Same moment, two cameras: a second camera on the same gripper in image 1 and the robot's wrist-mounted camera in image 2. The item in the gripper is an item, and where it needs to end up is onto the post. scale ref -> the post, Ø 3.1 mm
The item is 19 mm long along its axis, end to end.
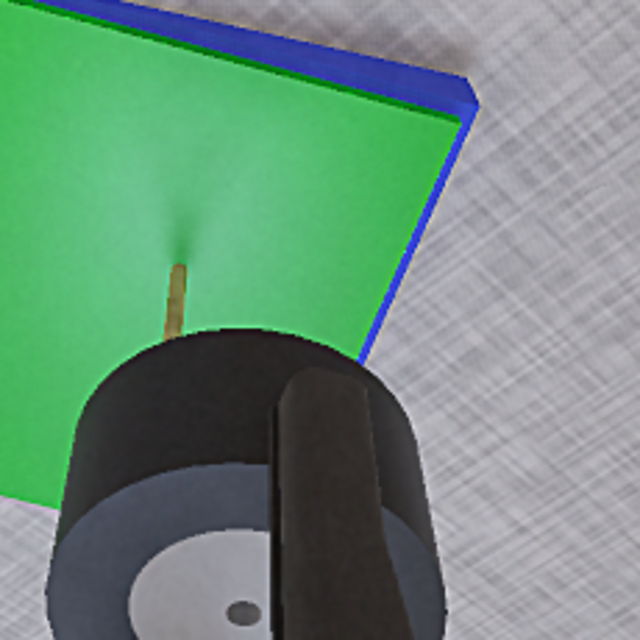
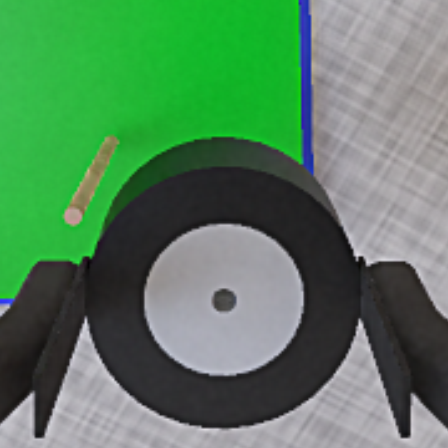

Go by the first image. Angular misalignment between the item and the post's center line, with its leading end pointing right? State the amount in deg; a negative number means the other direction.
0
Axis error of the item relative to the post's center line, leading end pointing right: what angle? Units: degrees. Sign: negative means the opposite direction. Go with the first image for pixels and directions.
0
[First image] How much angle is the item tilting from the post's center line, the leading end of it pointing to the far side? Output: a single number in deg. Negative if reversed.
1
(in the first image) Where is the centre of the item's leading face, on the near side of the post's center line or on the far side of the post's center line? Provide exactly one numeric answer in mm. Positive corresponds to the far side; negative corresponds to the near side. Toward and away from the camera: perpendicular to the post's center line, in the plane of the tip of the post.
-24.0
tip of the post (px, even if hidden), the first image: (151, 542)
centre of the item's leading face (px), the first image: (244, 460)
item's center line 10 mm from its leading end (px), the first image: (244, 534)
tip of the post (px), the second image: (72, 216)
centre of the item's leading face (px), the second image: (221, 254)
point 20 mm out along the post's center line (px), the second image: (51, 257)
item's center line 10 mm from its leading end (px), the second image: (222, 277)
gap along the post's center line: 6.8 mm
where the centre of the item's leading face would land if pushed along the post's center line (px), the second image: (222, 240)
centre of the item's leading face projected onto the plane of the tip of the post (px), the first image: (244, 415)
